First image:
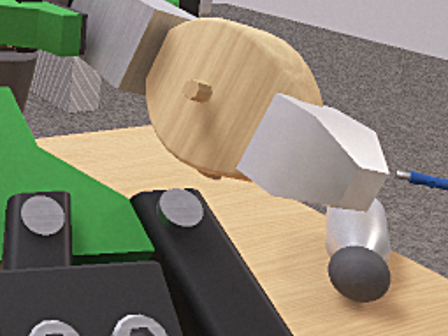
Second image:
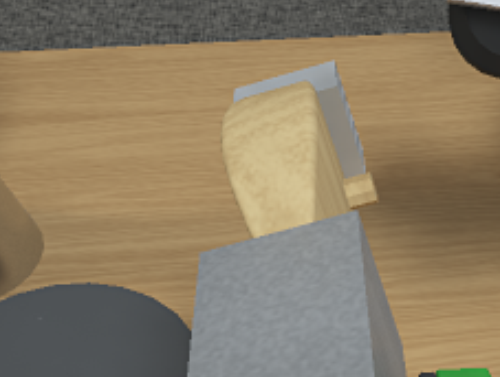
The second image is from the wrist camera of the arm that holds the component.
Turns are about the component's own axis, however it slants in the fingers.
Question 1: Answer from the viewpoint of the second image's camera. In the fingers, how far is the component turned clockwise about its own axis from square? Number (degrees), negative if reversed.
-16
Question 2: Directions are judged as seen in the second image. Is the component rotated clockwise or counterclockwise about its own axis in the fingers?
Counterclockwise
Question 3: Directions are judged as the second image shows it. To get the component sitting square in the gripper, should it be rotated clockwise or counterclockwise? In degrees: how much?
16° clockwise
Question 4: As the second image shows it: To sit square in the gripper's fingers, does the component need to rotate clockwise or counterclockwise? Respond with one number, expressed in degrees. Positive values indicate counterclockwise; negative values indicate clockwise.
-16
